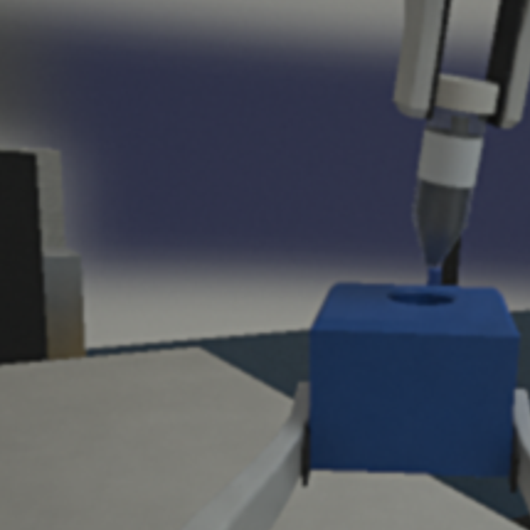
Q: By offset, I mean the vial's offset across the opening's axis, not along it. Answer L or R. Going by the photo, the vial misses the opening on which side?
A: R

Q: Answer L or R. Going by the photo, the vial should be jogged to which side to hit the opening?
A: L

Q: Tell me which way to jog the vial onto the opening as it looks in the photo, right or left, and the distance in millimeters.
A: Left, 1.8 millimeters

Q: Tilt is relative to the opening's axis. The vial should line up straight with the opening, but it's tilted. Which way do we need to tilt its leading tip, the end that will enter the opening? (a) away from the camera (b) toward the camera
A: b

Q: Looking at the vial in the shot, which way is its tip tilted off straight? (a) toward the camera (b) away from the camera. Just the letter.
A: b

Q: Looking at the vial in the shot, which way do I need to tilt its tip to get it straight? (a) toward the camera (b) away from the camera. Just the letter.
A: a

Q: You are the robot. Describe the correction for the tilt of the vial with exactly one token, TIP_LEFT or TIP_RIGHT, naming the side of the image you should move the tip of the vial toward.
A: TIP_RIGHT

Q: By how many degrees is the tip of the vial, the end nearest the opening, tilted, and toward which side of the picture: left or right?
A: 7° to the left

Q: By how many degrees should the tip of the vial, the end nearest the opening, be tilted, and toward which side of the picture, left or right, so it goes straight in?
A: 7° to the right
